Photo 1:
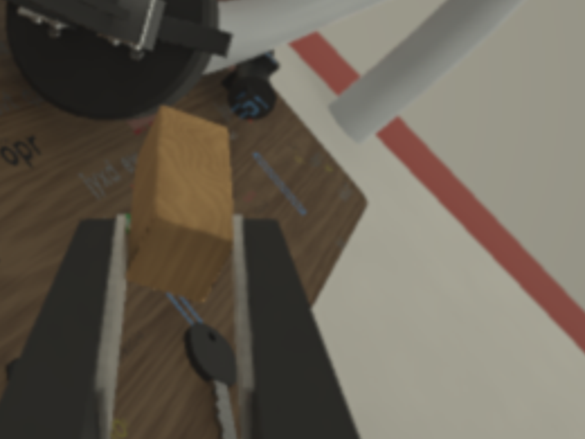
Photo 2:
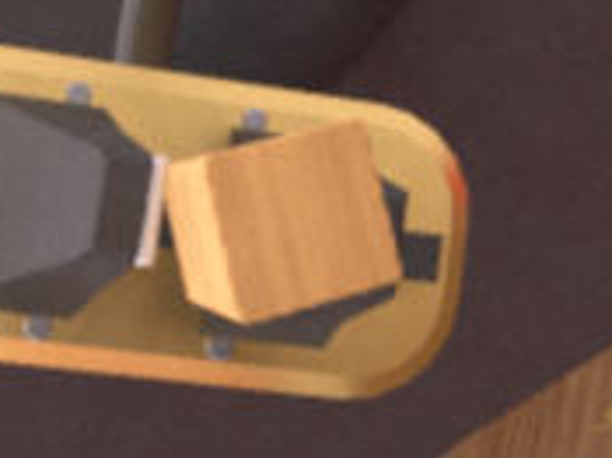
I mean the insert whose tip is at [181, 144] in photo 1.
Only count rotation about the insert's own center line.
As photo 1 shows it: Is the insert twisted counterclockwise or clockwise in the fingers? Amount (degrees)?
22 degrees clockwise
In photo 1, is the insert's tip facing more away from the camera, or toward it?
away
